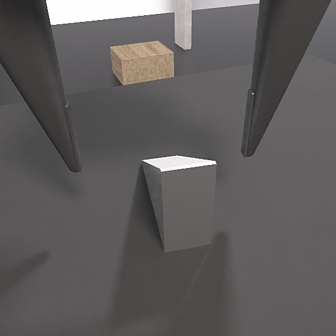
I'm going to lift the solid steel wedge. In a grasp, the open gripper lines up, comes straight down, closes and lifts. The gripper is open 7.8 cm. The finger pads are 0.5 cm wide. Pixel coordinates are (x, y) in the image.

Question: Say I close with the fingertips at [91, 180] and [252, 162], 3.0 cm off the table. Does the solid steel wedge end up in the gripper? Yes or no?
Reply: Yes
